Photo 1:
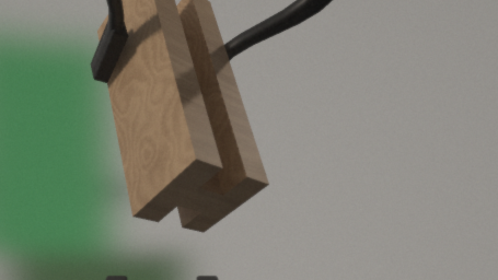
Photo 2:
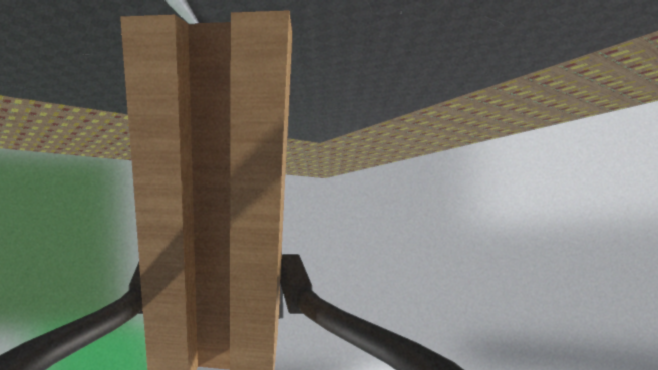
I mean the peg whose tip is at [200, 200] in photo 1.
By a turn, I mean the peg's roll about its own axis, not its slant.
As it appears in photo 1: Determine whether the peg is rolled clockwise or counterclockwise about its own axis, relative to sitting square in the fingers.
Clockwise
